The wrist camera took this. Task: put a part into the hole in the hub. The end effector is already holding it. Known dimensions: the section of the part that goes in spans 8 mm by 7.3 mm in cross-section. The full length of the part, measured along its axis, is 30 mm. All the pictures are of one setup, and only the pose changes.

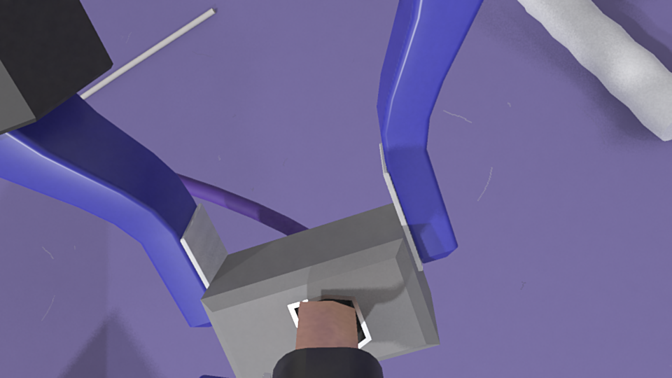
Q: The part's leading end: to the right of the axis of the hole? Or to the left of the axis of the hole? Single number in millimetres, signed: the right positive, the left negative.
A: -1

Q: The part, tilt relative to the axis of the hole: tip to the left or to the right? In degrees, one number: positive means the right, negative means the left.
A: -5

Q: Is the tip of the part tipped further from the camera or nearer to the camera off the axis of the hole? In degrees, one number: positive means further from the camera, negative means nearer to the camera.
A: -1

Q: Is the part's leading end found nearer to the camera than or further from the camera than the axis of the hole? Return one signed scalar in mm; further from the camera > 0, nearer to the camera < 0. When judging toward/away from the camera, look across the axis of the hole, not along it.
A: -1
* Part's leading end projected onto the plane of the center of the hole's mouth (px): [329, 317]

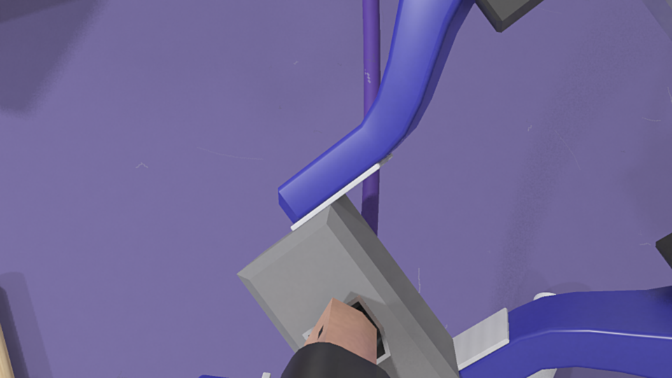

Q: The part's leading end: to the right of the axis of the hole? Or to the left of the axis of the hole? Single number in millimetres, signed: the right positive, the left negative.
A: -1

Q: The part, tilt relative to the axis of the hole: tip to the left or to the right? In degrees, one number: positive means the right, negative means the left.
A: -7

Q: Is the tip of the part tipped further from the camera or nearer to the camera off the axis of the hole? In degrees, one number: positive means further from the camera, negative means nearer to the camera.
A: -10

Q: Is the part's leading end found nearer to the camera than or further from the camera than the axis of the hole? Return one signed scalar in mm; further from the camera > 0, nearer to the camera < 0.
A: -2
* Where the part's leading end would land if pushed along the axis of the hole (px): [344, 326]

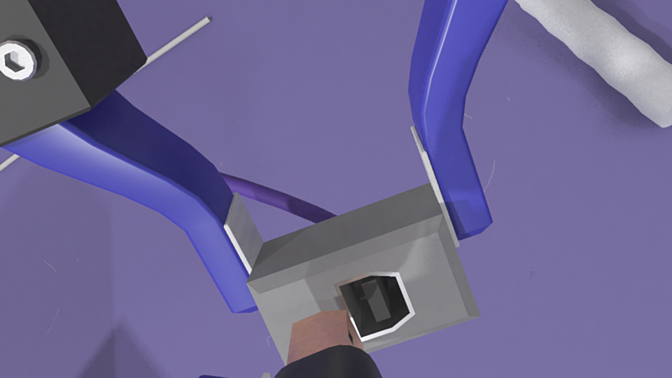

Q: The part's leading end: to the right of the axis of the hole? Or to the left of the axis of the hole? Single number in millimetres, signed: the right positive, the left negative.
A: -6

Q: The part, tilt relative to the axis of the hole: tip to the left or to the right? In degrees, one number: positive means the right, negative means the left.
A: -2

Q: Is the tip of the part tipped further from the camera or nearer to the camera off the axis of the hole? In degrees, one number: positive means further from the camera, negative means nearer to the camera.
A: 1

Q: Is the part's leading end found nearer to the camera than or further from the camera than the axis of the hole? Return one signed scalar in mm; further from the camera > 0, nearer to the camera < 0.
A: 2
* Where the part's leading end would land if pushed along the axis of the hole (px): [332, 315]

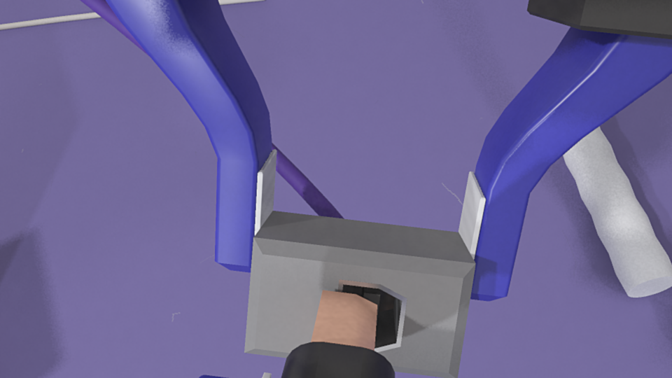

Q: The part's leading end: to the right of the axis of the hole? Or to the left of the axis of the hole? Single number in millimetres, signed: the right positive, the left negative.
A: -3

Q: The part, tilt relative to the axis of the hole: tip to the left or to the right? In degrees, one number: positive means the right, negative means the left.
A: 2

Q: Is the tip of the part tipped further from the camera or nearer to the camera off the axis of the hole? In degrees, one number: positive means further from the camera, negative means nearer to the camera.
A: -11

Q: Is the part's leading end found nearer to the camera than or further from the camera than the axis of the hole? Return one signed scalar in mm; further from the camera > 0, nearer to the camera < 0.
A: 0
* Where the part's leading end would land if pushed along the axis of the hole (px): [347, 315]

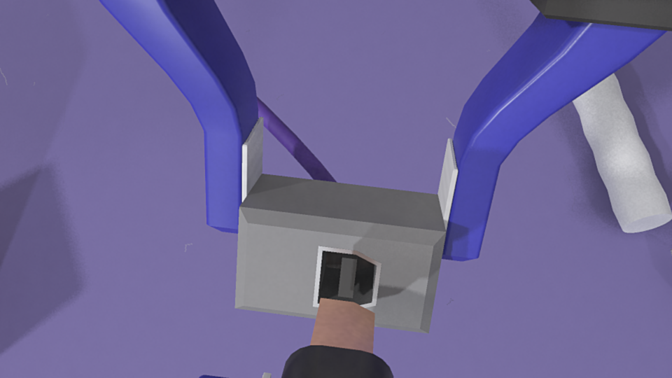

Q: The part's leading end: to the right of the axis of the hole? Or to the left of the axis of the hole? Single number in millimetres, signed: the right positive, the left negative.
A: 1

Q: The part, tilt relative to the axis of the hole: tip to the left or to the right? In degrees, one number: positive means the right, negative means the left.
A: 0

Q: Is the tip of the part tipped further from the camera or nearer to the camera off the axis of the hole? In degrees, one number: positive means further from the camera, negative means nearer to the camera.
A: 0

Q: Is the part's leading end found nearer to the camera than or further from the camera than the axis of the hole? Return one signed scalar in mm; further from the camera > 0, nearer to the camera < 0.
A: 2
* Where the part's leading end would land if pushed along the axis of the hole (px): [349, 294]

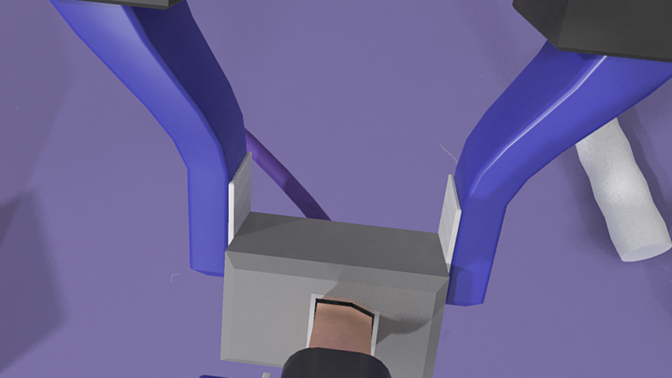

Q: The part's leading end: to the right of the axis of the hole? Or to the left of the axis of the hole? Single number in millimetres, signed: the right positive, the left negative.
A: 0

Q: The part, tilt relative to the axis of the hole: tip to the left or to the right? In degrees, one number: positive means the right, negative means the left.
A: 0

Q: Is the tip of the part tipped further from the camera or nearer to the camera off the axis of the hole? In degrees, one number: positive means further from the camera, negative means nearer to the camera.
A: 0

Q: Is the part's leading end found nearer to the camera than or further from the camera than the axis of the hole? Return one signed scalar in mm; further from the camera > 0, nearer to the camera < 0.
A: 0
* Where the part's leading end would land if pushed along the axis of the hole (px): [342, 330]

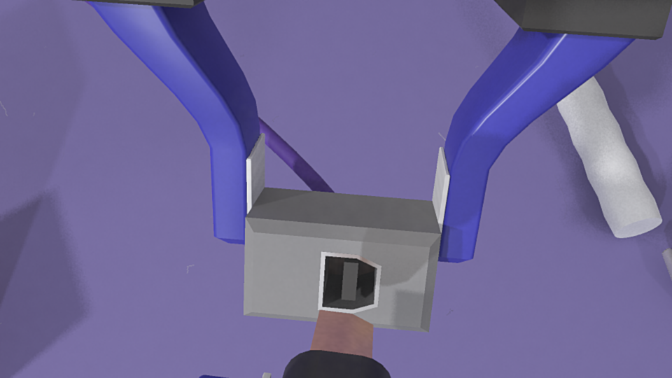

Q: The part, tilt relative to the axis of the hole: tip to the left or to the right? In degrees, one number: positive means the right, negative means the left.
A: 1

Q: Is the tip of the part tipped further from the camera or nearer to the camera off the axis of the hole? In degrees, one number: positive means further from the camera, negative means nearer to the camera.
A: 3

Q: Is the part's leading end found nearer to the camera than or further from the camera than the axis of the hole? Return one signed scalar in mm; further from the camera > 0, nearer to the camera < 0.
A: 2
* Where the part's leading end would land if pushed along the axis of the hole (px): [348, 294]

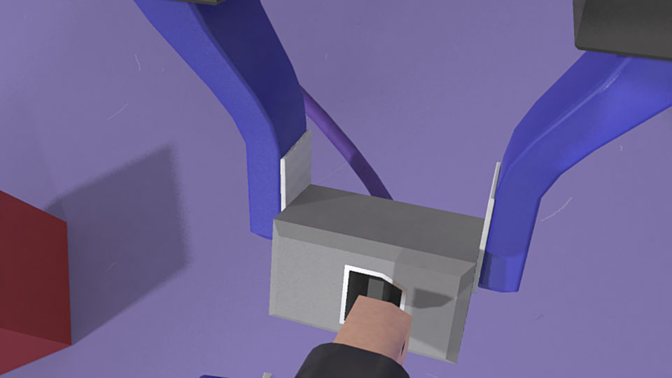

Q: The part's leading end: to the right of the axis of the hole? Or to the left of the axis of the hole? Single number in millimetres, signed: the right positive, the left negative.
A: 3

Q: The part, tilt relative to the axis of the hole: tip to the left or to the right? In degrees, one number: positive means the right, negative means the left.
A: 0

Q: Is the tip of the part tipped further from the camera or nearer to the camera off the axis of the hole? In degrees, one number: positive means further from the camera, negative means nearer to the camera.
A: 0

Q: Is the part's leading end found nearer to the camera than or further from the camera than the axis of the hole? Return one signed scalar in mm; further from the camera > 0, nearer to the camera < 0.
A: -2
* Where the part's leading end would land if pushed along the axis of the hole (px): [395, 298]
